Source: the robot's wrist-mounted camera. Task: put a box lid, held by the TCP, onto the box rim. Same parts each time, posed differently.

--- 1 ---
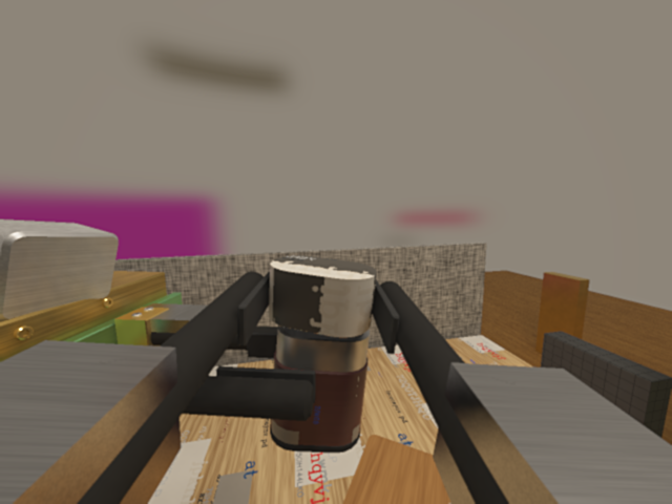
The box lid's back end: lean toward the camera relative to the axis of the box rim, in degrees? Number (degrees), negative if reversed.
+3
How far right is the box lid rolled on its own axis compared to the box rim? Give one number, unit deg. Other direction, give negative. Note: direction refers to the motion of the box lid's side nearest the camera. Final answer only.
-14
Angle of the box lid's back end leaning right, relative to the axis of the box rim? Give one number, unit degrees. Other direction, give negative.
0
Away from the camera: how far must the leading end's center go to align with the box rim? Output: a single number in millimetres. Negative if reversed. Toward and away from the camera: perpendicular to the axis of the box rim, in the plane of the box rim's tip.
-0.7
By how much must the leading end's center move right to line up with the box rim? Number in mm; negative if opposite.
+2.2
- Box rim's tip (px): (324, 327)

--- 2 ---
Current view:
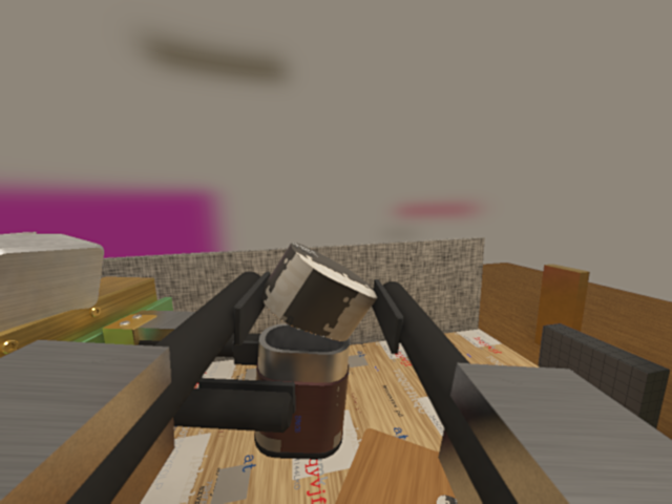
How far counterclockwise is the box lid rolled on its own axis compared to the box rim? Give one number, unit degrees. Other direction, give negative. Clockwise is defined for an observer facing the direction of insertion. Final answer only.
+24
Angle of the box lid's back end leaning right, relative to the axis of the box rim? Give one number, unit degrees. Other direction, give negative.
+28
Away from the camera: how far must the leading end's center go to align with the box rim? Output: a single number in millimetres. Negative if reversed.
+0.1
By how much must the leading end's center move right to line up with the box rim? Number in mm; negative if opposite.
-0.1
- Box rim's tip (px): (305, 337)

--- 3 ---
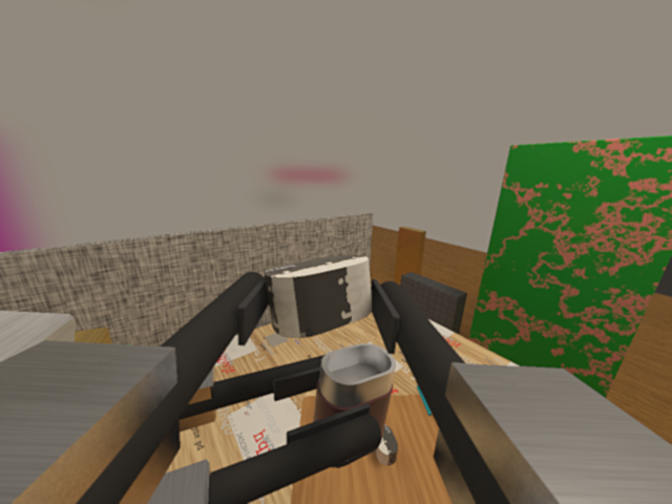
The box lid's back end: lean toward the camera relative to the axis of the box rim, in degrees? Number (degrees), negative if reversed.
-6
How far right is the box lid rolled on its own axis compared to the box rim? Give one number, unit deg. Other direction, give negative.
+3
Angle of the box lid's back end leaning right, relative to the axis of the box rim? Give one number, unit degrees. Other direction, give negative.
-13
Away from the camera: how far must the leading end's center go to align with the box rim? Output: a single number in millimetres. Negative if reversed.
+12.3
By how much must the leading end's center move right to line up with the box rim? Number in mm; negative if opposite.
+19.0
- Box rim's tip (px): (359, 361)

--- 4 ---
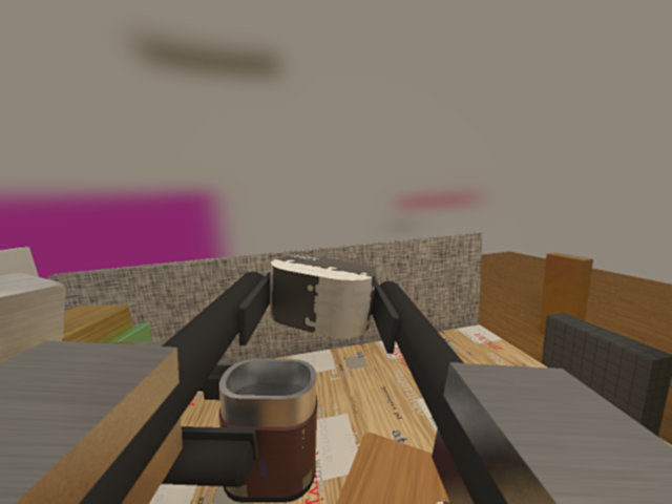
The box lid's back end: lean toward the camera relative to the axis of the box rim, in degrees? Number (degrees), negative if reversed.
0
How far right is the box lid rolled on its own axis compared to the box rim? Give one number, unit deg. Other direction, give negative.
-22
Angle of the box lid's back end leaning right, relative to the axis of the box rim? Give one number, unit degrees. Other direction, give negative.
+2
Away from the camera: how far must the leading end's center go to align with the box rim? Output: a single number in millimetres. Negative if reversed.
-4.7
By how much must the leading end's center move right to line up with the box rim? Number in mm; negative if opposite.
-20.7
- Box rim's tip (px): (269, 376)

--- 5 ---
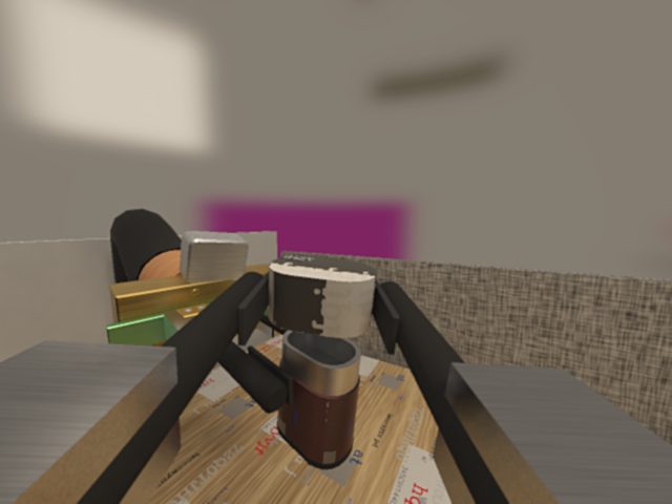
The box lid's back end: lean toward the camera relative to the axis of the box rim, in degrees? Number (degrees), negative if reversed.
+2
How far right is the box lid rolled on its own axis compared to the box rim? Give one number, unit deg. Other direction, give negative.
+30
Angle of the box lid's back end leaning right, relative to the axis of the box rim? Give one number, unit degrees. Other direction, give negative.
-1
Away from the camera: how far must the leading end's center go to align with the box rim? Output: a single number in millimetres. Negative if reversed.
+4.1
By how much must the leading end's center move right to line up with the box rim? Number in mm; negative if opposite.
+1.2
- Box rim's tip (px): (320, 343)

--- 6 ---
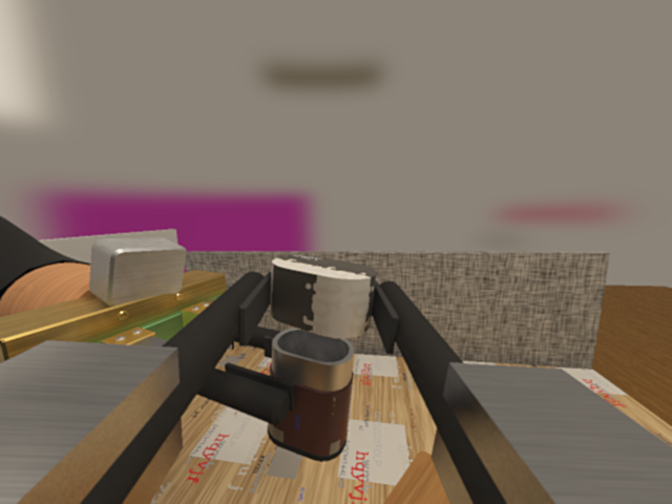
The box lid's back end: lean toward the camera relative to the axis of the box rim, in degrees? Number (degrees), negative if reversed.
-1
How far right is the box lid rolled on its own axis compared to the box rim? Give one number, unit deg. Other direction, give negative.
-6
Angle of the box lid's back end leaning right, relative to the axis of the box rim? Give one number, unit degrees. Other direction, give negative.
+1
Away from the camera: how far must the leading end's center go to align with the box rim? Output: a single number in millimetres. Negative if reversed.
+7.3
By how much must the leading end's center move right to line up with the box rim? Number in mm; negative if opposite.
-1.9
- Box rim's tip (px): (313, 344)

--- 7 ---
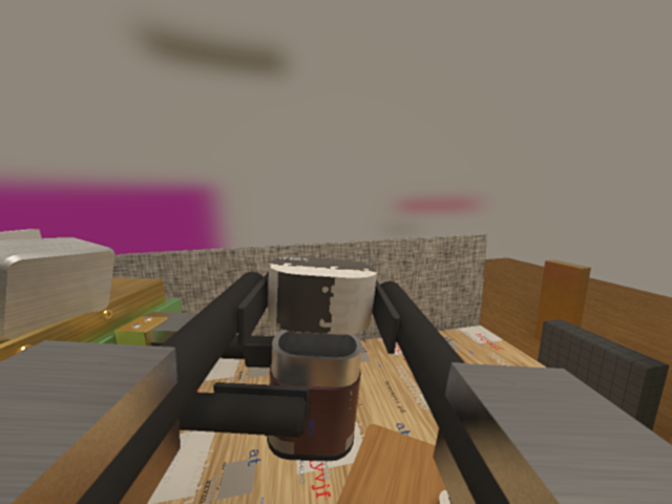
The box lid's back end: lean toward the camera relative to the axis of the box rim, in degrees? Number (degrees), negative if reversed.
0
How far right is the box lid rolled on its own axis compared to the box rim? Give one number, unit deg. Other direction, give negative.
0
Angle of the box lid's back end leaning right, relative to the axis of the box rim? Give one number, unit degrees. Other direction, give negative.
0
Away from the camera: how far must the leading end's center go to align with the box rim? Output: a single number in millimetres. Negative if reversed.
0.0
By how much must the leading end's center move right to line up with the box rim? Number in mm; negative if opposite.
0.0
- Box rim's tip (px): (317, 341)
